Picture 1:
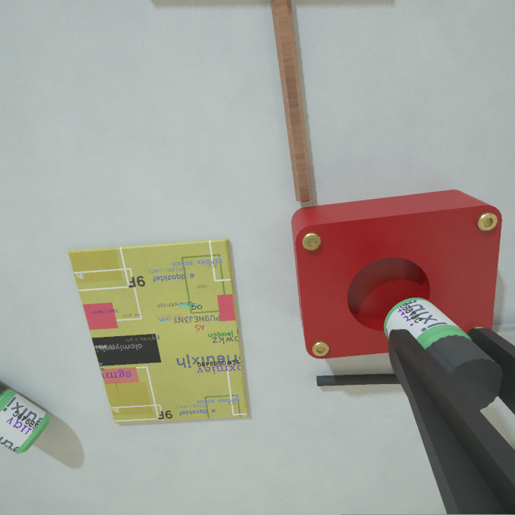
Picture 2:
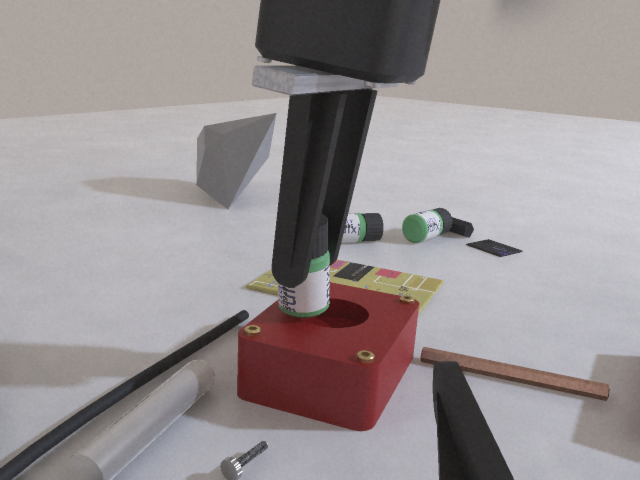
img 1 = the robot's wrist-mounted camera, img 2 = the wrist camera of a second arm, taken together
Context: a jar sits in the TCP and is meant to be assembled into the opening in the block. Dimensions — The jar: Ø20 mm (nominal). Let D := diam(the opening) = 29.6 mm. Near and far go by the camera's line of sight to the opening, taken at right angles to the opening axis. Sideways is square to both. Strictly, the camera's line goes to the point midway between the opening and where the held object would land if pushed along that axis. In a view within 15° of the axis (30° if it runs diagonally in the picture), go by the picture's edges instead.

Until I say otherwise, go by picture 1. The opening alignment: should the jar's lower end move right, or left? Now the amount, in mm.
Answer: left, 1.2 mm
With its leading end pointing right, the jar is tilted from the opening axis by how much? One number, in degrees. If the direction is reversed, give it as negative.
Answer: -7
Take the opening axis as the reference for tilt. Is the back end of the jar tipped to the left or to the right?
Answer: right
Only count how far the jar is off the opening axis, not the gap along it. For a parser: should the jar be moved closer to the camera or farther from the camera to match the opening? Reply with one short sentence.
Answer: It should be moved closer to the camera.
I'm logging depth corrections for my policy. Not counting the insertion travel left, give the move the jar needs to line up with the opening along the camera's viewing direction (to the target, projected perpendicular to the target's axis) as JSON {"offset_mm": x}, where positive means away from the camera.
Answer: {"offset_mm": -11.5}
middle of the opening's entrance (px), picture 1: (388, 295)
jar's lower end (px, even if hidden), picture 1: (408, 320)
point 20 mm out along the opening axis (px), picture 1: (406, 323)
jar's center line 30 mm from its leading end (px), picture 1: (455, 370)
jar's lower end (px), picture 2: (304, 308)
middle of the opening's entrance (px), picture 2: (332, 312)
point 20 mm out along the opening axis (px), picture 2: (335, 265)
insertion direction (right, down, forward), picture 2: [-0.06, 0.95, 0.30]
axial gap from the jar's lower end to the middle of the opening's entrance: 2.2 mm
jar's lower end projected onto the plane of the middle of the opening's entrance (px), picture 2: (303, 313)
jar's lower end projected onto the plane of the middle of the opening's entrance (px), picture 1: (406, 317)
